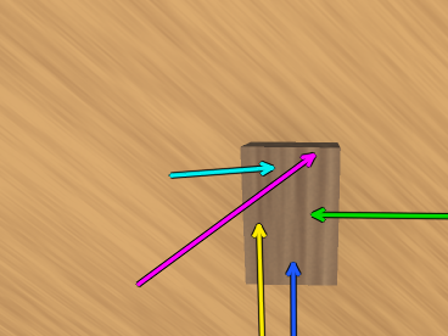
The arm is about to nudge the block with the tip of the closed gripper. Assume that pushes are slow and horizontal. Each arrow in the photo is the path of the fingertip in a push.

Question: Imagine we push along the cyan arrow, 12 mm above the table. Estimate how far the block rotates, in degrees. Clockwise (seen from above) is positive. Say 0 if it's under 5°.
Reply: 26

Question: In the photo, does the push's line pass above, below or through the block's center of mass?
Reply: Above it

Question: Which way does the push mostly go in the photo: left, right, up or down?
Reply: right

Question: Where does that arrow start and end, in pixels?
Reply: From (171, 175) to (271, 167)
